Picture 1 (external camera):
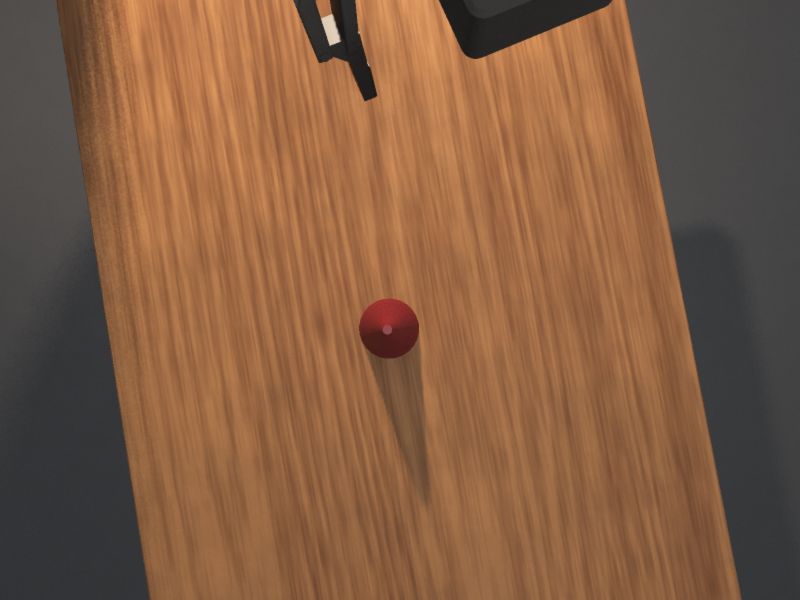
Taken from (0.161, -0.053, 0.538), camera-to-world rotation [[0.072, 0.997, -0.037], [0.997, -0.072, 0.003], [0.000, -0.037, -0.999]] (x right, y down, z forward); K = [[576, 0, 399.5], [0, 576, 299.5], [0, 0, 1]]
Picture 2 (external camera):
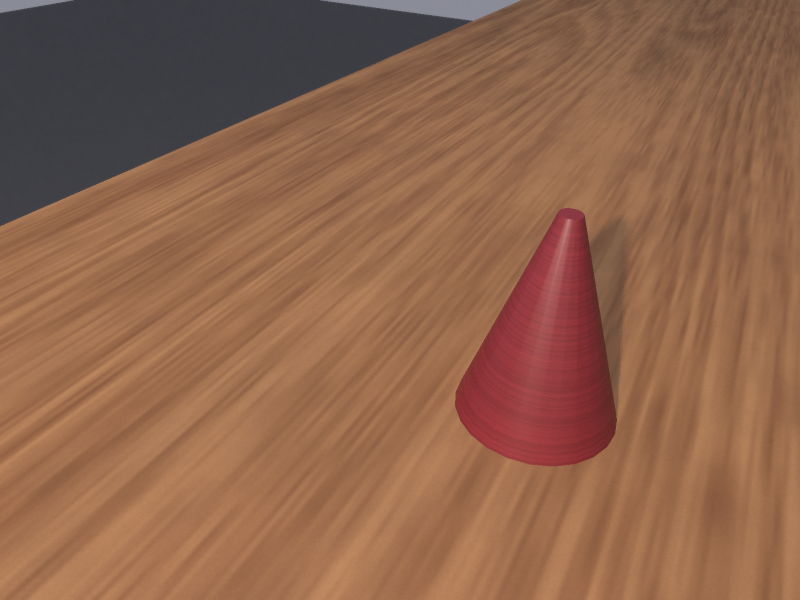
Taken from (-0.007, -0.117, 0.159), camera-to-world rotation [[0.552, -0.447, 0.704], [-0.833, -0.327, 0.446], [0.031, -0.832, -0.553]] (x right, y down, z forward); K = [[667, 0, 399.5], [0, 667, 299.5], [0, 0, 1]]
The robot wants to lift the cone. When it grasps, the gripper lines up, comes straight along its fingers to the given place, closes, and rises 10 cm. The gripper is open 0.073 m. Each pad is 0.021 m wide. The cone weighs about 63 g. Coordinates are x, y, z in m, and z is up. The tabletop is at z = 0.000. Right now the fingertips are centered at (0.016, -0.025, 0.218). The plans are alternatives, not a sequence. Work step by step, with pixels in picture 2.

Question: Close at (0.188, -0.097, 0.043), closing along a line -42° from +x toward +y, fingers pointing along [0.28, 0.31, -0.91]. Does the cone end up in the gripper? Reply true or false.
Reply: Open fingertips: (572, 323) and (775, 297)
Their height above the table: 0.043 m
Way in: a finger hits the cone at (577, 265).
Answer: false

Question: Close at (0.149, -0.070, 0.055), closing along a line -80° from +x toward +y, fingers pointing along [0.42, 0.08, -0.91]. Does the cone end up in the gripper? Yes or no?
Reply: Open fingertips: (433, 275) and (690, 338)
Their height above the table: 0.055 m
Way in: clear.
Between the pads: nothing. They close 0.002 m to the side of it.
Answer: No

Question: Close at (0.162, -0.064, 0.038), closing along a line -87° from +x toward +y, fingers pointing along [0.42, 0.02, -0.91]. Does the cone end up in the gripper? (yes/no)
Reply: Open fingertips: (440, 291) and (663, 365)
Their height above the table: 0.038 m
Way in: clear.
The fingers overlap it by 0.024 m from their tips.
Width at the pads: 0.029 m
Once gripped, the pads press on it about 20° from head-on.
Weight: about 63 g
Center of mass: (543, 357)
The pads can hold that.
Answer: yes
